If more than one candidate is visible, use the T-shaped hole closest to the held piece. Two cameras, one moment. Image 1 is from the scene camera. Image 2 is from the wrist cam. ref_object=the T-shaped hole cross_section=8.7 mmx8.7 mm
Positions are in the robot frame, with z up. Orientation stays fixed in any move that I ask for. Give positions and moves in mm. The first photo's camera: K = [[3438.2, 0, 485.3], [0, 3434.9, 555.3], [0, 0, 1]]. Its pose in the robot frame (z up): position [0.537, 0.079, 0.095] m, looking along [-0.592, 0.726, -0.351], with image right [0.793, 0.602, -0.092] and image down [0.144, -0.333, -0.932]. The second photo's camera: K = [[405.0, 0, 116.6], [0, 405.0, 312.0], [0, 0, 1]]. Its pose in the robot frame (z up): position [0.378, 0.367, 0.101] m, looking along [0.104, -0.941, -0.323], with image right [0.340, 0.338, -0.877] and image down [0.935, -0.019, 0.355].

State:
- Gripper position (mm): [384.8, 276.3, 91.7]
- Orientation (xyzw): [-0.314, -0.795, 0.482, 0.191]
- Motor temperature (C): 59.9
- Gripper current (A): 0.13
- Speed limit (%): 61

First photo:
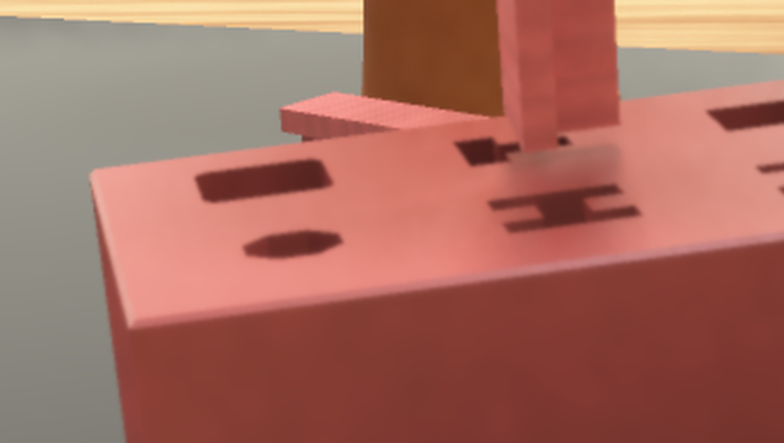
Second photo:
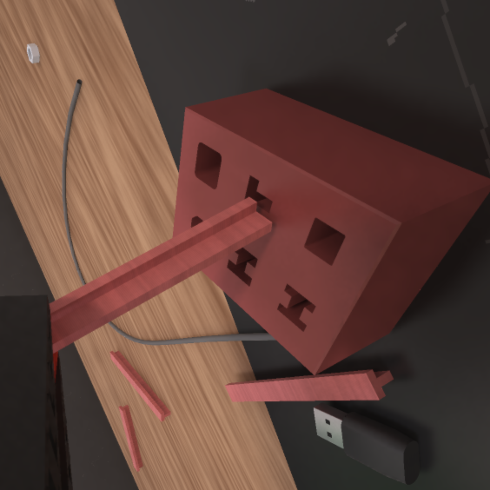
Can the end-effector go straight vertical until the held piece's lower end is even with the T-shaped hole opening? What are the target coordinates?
[384.8, 276.3, 89.8]

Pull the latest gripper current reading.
0.13 A
